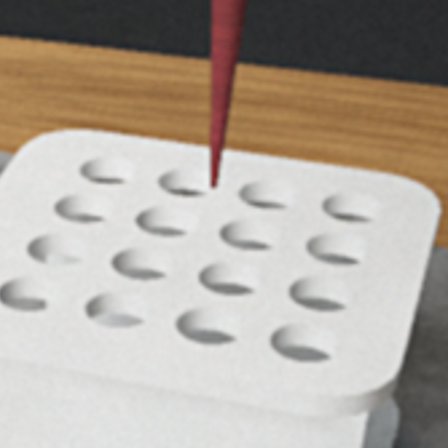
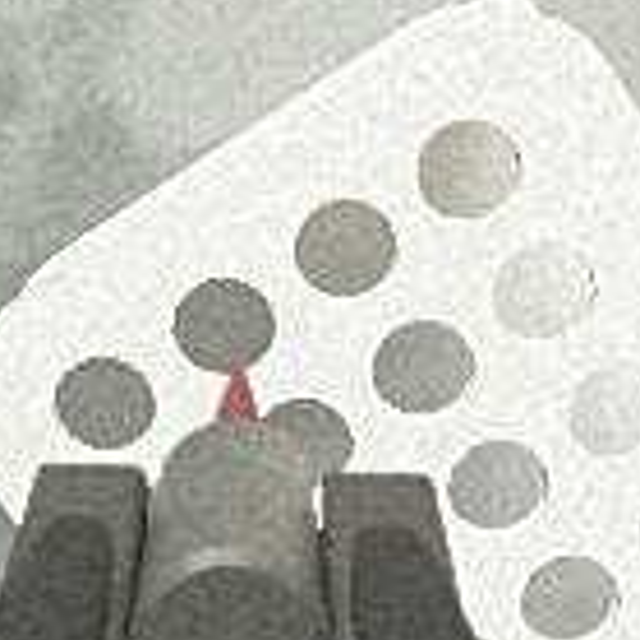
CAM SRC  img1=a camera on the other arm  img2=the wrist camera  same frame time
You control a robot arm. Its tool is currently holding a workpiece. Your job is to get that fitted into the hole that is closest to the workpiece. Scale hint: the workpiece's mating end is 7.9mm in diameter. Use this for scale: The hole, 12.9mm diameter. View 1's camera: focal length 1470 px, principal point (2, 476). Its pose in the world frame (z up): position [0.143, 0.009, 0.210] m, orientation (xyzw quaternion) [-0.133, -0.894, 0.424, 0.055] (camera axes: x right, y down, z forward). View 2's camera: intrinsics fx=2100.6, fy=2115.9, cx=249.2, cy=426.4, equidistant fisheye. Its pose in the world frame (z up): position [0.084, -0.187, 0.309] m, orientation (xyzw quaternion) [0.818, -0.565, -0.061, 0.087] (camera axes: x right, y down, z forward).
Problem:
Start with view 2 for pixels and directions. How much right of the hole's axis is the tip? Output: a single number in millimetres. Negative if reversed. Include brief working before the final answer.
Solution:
Tip at (239, 371), hole at (224, 329)
Gap along the axis ≈ 27.9 mm
Pushed straight in, it lands at (240, 327)
Its miss has a component of 16.2 px right
Scale that way ≈ 8.28 px/mm
Offset = 16.2 / 8.28 = 2.0 mm
So: 2.0
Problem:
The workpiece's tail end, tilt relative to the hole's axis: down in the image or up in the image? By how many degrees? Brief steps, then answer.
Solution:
Tip at (239, 371)
50 mm back along its center line: (235, 482)
If it were straight, that would be at (235, 481)
The difference has a component of 0.5 px down in the image
At about 11.58 px/mm, that's 0.5 / 11.58 = 0.0 mm
Its tail end leans asin(0.0 / 50) = 0° that way
So: 0 deg
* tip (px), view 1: (213, 186)
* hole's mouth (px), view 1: (209, 325)
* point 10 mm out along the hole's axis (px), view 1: (214, 279)
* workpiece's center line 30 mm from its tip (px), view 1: (227, 19)
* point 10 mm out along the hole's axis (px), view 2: (223, 344)
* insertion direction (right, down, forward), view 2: [0.00, -0.21, 0.98]
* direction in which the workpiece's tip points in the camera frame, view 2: [0.00, -0.21, 0.98]
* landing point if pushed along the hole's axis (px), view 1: (201, 321)
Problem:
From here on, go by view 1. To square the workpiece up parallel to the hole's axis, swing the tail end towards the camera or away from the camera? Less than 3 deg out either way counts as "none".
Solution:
none
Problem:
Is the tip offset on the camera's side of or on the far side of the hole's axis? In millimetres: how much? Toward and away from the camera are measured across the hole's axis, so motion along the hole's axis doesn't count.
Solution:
far side, 1.2 mm
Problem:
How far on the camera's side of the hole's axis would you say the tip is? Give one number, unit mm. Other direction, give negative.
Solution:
-1.2
